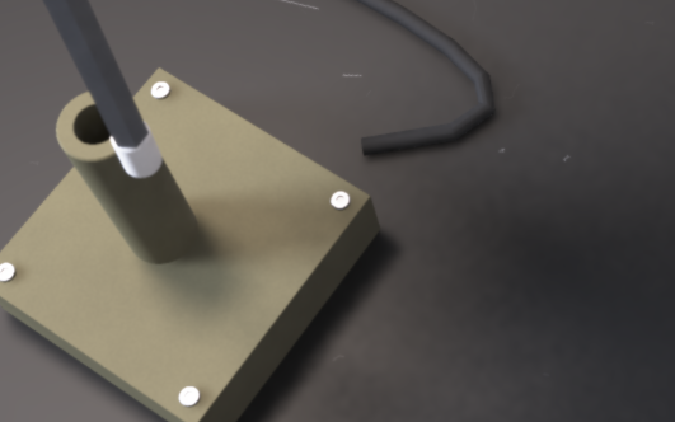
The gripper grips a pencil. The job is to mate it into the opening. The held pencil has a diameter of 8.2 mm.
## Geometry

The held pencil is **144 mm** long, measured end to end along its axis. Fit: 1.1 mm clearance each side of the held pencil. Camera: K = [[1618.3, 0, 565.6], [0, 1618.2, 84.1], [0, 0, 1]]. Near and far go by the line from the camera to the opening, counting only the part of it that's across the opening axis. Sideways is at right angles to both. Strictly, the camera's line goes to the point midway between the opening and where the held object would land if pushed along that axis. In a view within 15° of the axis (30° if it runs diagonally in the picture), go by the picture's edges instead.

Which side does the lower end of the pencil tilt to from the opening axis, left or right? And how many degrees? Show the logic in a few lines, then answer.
Lower end at (143, 162)
50 mm back along its center line: (89, 48)
If it were straight, that would be at (78, 51)
The difference has a component of 10.7 px right
At about 5.41 px/mm, that's 10.7 / 5.41 = 2.0 mm
Its top leans asin(2.0 / 50) = 2° that way, so its lower end points left
So: 2 degrees left
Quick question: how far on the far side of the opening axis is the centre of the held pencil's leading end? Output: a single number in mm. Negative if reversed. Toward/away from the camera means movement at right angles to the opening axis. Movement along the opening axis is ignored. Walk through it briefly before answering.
Lower end at (143, 162), opening at (96, 124)
Gap along the axis ≈ 6.2 mm
Pushed straight in, it lands at (150, 174)
Its miss has a component of 71.1 px to the near side
Scale that way ≈ 3.91 px/mm
Offset = 71.1 / 3.91 = 18.2 mm
So: -18.2
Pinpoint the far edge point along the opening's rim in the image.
(85, 107)
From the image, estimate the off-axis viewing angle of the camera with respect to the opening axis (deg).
31
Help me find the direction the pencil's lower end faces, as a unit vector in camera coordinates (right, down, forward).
[-0.02, 0.48, 0.88]
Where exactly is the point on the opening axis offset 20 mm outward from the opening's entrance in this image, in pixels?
(70, 82)
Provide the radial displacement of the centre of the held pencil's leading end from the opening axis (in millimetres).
18.7
